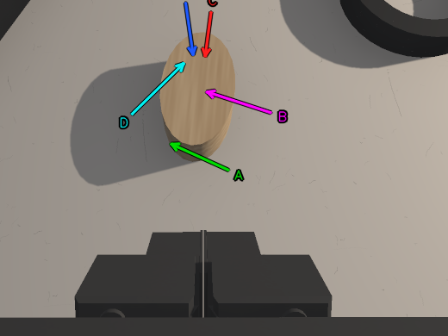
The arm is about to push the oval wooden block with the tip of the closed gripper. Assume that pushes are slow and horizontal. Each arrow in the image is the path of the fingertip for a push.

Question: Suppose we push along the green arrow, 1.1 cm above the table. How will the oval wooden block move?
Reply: It slides, and turns clockwise by about 35° (seen from above).

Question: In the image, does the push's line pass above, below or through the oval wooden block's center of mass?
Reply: Below it

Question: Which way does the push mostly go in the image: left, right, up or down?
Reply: left

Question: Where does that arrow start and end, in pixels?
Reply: From [228, 169] to [171, 144]
